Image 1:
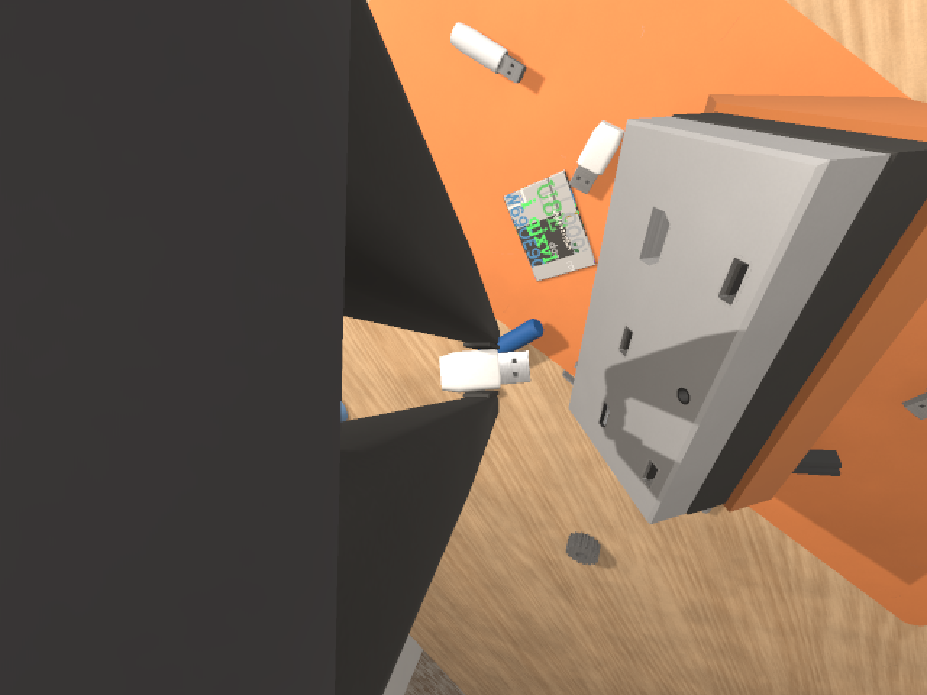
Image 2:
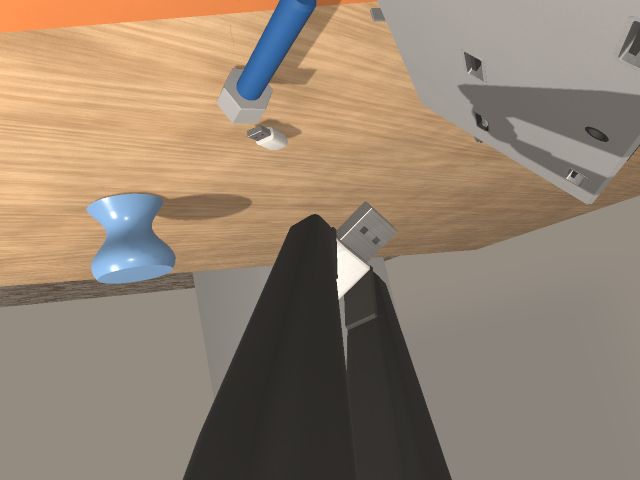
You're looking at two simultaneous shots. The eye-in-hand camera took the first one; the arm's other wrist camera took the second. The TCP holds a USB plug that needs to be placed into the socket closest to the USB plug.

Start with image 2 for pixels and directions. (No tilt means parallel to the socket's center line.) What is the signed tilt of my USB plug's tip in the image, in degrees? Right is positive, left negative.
8.8°
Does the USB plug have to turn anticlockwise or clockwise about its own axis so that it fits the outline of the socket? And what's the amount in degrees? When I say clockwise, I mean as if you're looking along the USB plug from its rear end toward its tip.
Clockwise, 37.3°
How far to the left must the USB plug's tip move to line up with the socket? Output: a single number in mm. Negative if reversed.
3.6
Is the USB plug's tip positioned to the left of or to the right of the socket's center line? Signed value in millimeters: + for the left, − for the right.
-3.6
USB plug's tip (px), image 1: (528, 366)
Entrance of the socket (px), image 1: (625, 341)
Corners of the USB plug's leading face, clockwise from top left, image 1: (525, 350), (528, 350), (530, 382), (528, 381)
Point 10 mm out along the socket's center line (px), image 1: (604, 345)
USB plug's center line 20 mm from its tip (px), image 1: (476, 370)
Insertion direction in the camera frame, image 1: [0.96, -0.17, 0.21]
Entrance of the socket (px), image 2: (474, 66)
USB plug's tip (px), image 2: (382, 216)
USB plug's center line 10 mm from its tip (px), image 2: (355, 242)
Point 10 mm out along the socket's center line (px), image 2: (450, 98)
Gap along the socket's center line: 45.4 mm
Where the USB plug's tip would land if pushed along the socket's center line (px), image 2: (486, 73)
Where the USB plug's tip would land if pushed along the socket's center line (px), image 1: (631, 346)
